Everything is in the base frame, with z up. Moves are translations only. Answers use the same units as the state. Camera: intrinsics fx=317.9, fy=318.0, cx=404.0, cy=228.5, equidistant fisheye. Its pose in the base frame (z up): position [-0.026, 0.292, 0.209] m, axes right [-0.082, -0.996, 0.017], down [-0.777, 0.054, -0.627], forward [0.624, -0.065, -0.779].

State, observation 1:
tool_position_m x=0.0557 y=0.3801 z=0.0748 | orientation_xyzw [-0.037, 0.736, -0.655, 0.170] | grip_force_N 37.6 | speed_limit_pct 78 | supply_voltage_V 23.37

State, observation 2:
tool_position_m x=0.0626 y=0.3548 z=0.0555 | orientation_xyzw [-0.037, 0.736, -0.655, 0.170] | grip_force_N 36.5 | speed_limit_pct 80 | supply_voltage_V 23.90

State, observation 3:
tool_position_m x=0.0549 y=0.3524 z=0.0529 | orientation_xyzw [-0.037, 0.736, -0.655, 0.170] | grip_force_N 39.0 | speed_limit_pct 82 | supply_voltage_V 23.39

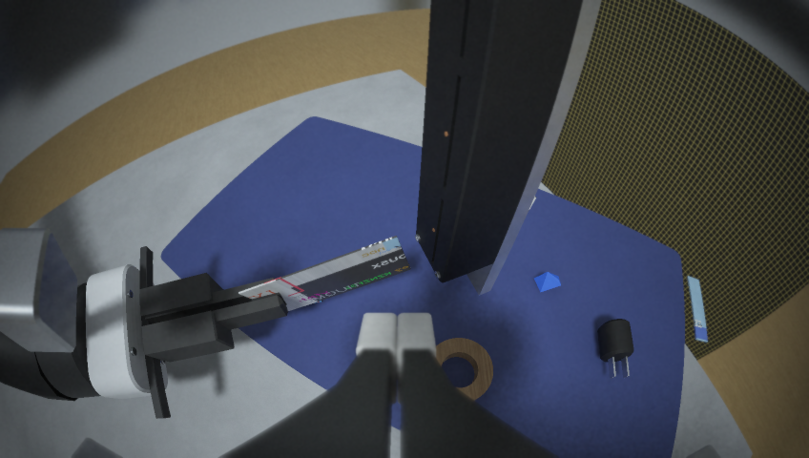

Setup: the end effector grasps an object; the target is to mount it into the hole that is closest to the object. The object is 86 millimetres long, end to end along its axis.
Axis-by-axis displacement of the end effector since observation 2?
x=-0.0077 y=-0.0024 z=-0.0026

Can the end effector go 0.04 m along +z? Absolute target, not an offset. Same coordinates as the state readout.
x=0.0549 y=0.3524 z=0.0929
